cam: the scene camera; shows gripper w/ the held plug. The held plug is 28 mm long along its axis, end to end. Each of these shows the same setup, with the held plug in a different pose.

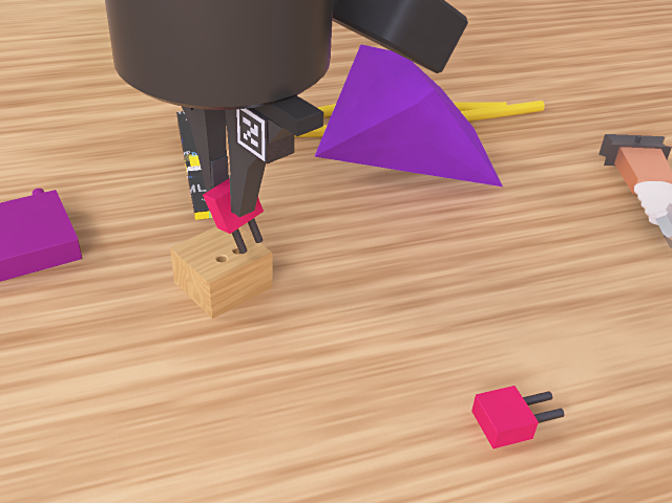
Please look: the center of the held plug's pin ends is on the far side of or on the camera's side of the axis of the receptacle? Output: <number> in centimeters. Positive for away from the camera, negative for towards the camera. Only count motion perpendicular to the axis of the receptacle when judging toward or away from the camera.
+0.04

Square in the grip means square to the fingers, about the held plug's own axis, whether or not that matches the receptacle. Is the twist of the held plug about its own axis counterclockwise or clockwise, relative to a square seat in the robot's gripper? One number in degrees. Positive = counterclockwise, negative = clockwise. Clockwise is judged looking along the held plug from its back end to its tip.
+1.5

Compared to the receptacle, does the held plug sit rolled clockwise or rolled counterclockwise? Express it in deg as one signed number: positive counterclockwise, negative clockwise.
0.0

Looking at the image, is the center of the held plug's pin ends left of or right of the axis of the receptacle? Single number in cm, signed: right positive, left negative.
+0.87
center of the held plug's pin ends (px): (251, 246)

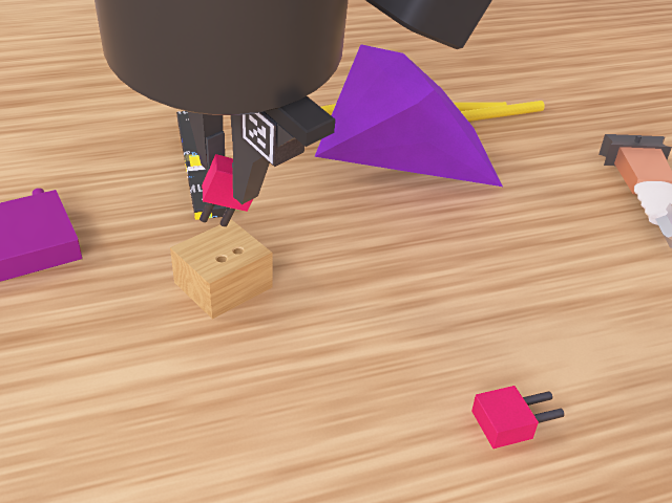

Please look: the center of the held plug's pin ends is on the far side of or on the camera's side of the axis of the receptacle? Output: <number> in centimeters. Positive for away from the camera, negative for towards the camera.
-0.36

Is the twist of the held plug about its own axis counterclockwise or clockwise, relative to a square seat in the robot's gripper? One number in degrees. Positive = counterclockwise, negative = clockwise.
-32.1

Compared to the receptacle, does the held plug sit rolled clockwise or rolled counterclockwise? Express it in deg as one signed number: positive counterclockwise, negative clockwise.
-31.8

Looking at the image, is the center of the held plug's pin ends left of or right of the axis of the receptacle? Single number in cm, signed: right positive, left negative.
-0.55
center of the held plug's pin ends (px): (213, 221)

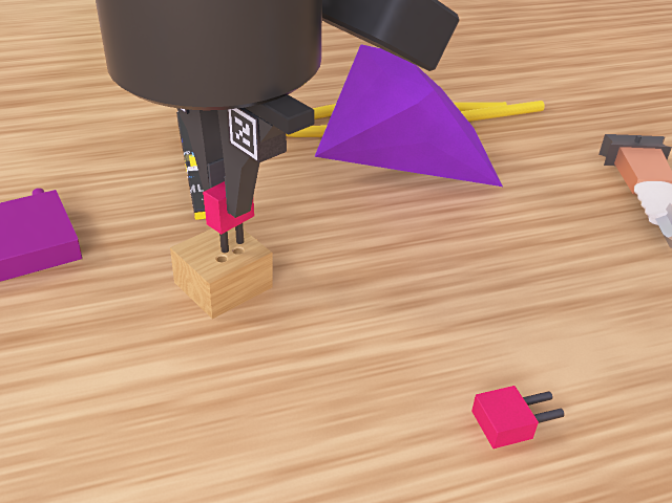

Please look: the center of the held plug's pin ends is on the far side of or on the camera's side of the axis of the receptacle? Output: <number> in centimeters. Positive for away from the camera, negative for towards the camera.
+0.48

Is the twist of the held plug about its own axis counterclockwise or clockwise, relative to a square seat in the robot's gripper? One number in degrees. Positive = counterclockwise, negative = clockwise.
+5.1

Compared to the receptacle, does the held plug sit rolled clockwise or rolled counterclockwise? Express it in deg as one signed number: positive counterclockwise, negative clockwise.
+5.1

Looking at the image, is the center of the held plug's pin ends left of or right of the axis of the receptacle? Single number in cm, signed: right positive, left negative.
+0.12
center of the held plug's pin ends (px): (232, 246)

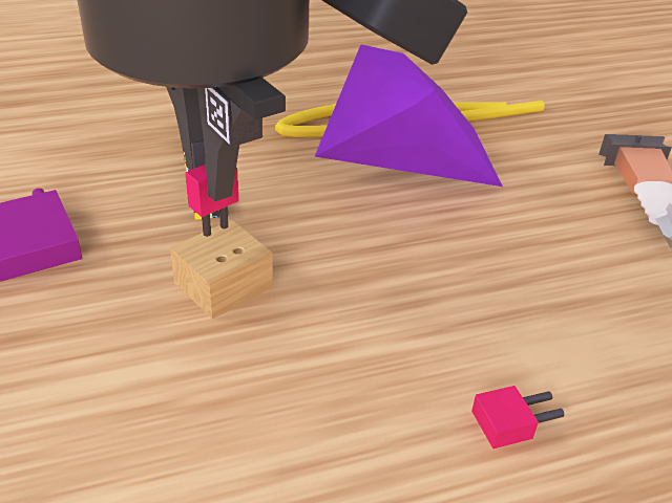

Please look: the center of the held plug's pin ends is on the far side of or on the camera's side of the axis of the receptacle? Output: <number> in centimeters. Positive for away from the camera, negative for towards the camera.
+0.29

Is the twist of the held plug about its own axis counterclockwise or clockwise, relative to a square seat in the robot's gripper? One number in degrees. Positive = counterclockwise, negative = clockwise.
+6.7

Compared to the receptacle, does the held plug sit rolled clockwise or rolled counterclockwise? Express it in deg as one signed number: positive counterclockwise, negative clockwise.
-0.5

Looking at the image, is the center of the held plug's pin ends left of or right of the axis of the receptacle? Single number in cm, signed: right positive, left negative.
-0.49
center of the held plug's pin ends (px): (215, 230)

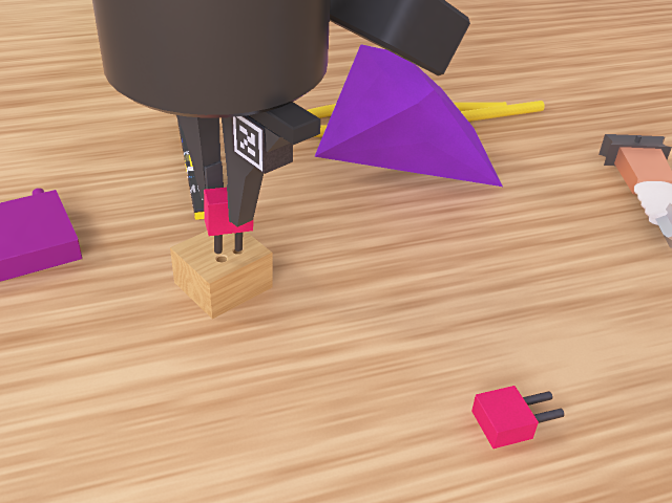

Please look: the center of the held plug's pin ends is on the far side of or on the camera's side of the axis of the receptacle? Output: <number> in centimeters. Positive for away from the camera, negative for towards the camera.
-0.26

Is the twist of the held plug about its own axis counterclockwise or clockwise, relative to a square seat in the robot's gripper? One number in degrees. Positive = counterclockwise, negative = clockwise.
-24.3

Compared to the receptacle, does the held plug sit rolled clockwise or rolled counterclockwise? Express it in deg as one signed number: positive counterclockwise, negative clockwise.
-24.3

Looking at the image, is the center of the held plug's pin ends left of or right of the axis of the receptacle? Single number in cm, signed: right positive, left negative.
-0.06
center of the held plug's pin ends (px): (228, 250)

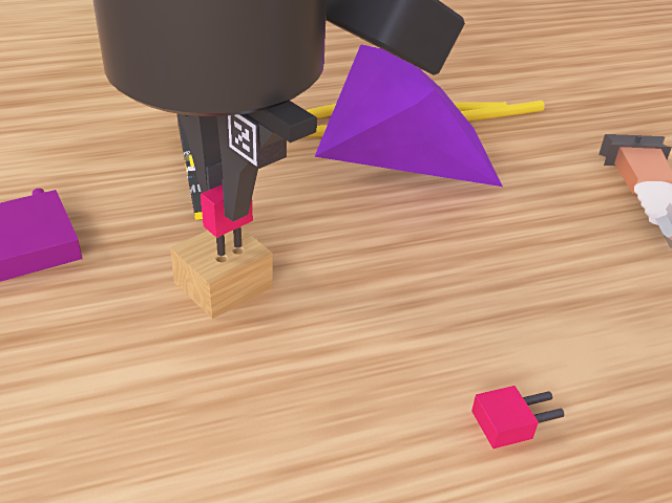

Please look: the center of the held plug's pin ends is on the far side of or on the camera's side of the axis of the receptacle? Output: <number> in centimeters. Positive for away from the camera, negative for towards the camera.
0.00

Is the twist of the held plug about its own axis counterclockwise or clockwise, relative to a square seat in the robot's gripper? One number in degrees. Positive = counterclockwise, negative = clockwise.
0.0

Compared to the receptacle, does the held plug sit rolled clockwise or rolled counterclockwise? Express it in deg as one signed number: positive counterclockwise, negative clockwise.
0.0

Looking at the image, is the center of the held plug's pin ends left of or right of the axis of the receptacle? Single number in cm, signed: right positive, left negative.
0.00
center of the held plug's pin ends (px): (229, 249)

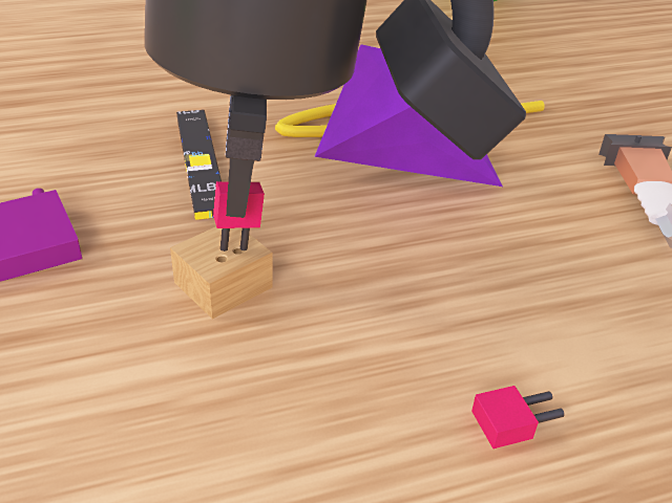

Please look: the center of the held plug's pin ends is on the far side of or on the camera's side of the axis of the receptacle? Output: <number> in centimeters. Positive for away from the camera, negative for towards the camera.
+0.22

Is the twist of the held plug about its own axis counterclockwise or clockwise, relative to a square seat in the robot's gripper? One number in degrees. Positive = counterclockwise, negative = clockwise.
+11.4

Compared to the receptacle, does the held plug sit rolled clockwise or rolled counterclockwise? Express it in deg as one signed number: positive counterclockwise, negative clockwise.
-25.8

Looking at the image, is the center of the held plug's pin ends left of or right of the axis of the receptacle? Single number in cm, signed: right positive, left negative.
+0.16
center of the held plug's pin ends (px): (233, 248)

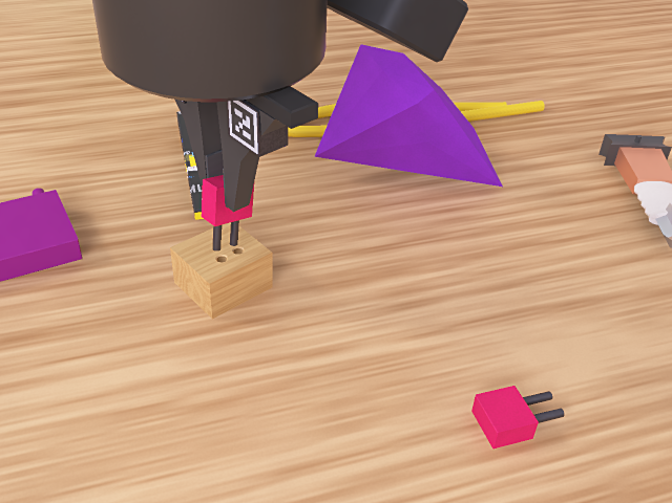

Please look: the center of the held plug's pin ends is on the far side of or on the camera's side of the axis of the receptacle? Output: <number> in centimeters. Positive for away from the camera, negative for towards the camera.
-0.52

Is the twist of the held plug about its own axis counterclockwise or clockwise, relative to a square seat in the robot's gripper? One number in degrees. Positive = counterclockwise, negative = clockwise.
-0.5

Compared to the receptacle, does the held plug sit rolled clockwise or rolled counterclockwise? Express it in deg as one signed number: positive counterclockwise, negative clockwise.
0.0

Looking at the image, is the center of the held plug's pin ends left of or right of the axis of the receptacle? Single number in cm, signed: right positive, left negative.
-0.17
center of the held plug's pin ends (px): (225, 246)
